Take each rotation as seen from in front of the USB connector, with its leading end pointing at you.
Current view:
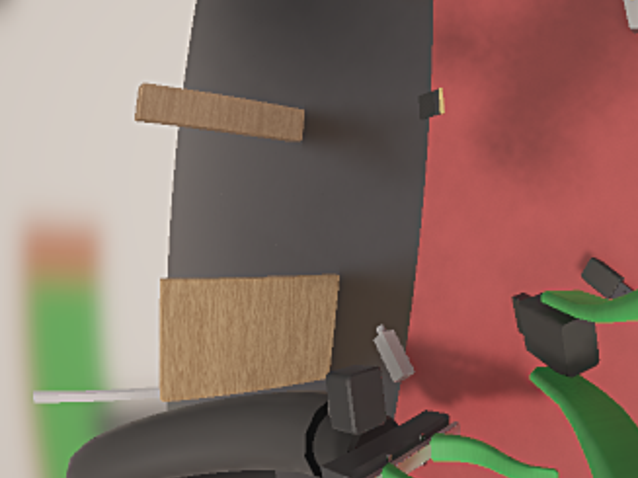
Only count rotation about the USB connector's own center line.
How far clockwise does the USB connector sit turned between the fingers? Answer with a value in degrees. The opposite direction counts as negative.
+19
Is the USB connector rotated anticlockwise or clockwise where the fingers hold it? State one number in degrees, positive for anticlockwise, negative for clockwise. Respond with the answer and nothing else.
-19
